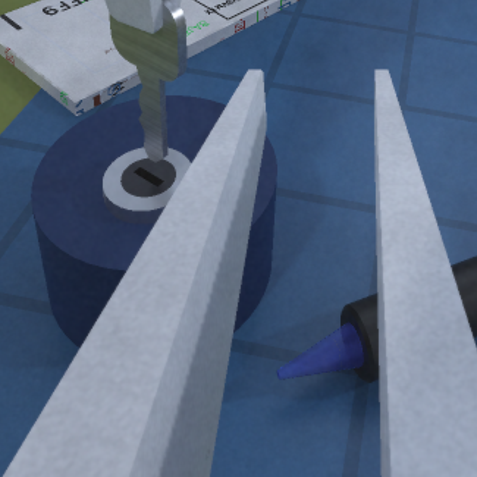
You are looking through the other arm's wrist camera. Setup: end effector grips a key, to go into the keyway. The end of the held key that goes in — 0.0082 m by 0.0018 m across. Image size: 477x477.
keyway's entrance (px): [148, 176]
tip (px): [154, 158]
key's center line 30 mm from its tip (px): [149, 67]
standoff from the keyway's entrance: 5.8 mm
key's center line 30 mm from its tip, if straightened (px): [149, 67]
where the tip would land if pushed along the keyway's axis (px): [155, 174]
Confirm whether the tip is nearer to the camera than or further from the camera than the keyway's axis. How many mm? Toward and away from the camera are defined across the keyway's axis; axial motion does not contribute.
further, 0.6 mm
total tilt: 0 degrees
